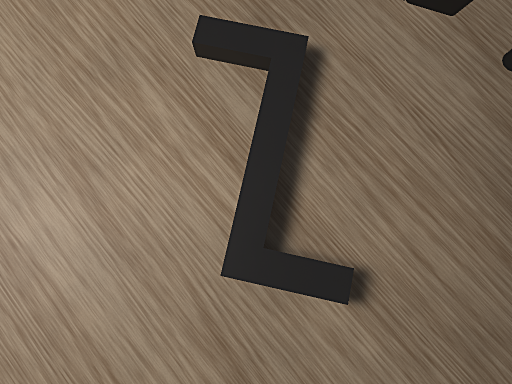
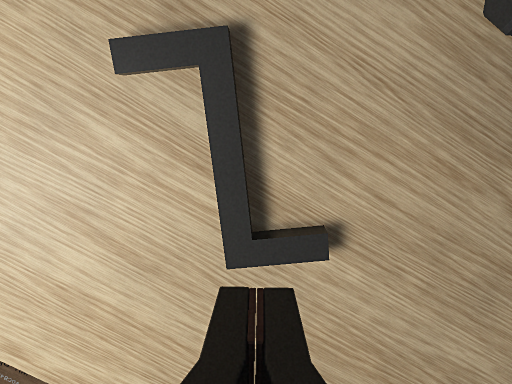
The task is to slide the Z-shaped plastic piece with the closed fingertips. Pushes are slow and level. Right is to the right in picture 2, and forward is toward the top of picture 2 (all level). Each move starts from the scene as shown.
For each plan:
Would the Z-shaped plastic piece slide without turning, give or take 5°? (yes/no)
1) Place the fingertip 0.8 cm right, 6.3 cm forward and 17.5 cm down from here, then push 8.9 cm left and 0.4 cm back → no
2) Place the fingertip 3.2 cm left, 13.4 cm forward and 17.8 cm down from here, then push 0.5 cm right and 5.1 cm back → yes
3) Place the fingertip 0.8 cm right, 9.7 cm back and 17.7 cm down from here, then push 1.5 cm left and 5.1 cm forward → yes
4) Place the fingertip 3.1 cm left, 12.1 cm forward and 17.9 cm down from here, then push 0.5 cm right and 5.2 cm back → yes
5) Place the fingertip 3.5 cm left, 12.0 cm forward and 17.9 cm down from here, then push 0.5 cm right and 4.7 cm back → yes
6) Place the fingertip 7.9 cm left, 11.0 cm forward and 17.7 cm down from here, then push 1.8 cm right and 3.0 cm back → yes
